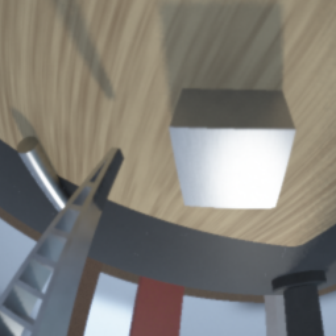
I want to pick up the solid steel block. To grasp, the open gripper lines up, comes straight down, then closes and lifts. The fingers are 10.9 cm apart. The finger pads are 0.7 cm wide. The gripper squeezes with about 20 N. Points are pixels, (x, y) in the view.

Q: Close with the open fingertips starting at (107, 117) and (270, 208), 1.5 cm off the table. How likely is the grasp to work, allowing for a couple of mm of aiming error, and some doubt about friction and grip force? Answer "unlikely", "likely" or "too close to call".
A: unlikely
